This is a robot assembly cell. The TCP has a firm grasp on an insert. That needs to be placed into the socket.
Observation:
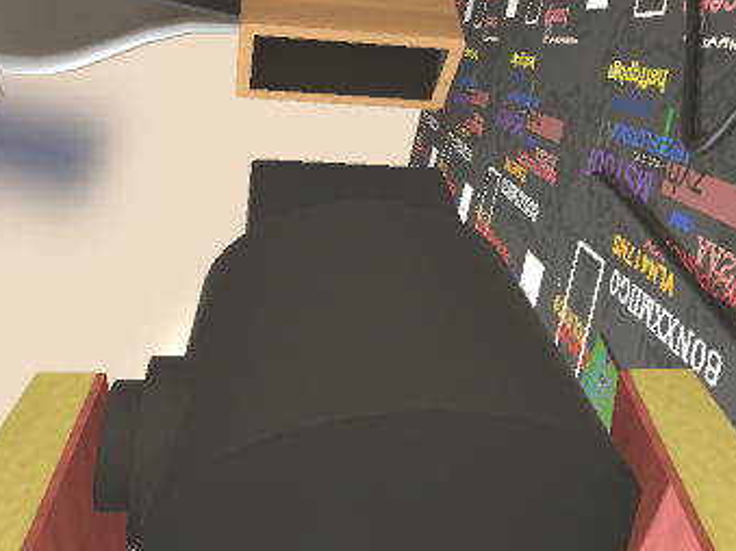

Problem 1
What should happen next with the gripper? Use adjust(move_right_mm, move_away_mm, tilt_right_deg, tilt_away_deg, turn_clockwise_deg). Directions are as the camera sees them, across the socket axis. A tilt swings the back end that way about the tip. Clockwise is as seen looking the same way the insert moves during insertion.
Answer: adjust(1.6, -12.0, -4, 19, 0)
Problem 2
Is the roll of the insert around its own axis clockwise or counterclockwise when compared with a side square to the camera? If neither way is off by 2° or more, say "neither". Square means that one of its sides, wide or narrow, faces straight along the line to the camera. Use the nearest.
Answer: Clockwise
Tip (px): (343, 192)
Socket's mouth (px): (347, 69)
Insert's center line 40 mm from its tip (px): (395, 521)
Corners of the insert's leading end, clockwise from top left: (256, 158), (436, 167), (423, 224), (250, 217)
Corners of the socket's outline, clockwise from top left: (253, 34), (449, 49), (430, 101), (249, 89)
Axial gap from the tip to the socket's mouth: 10.8 mm
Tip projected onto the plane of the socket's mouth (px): (339, 127)
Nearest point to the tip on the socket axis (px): (352, 136)
